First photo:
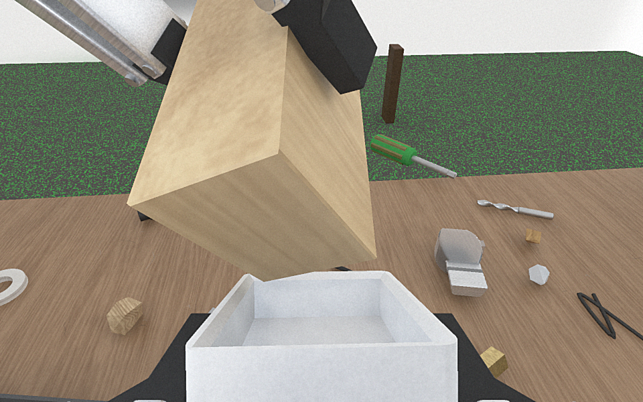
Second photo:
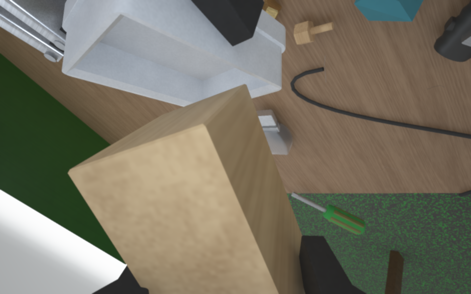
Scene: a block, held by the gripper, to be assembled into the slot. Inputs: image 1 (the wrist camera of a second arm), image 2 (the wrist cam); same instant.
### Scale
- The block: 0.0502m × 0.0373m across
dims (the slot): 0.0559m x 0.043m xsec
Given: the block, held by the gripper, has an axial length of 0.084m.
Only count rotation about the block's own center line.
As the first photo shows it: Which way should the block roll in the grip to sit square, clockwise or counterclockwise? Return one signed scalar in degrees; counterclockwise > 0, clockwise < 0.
+11

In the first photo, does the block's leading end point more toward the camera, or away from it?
toward

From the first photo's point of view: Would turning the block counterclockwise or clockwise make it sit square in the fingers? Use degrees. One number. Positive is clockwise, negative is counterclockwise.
-11
